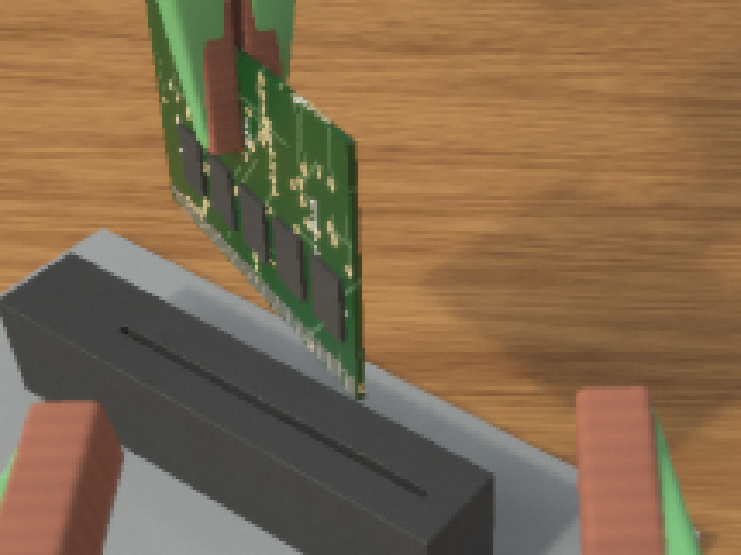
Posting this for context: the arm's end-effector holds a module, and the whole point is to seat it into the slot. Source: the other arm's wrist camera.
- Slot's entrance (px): (265, 406)
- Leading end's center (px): (258, 288)
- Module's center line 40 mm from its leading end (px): (238, 79)
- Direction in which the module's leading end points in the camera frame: [-0.05, 0.79, 0.61]
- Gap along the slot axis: 29.6 mm
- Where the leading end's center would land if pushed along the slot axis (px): (276, 402)
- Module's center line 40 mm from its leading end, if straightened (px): (229, 95)
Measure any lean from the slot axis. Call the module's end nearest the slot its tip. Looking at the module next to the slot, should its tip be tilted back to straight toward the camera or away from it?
Its tip should be tilted back away from the camera.
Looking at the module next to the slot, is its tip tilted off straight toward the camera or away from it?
Its tip is tilted off toward the camera.
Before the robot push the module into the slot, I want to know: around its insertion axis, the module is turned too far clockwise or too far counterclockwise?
Too far clockwise
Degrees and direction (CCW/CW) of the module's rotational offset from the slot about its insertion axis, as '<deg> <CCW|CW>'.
23 CW
